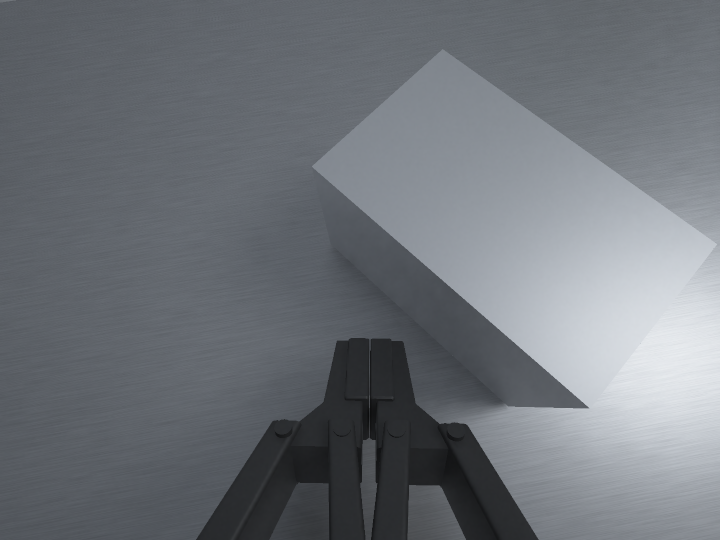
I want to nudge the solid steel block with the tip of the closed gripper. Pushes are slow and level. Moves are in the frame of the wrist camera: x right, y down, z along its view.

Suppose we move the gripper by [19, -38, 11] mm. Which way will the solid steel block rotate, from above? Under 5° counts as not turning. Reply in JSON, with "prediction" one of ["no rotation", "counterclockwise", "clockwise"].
{"prediction": "clockwise"}

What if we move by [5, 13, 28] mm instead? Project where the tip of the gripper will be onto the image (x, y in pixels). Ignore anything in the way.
[380, 378]

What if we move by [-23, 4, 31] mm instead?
[312, 353]

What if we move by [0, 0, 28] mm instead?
[368, 344]

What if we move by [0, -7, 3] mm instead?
[369, 337]
